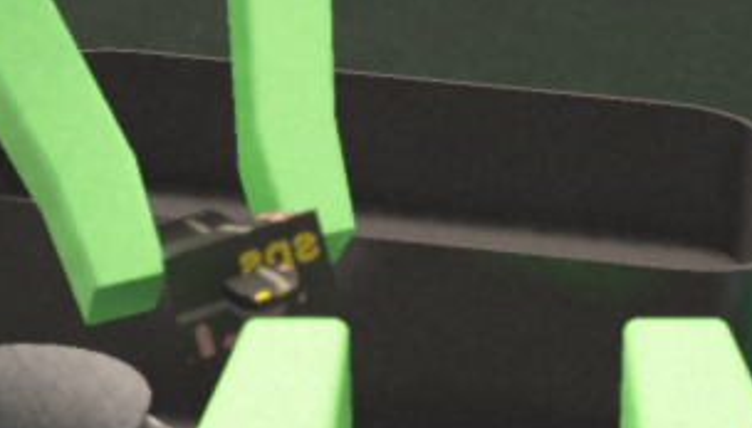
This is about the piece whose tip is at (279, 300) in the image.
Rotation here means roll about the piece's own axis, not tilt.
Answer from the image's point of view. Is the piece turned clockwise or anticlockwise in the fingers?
Anticlockwise
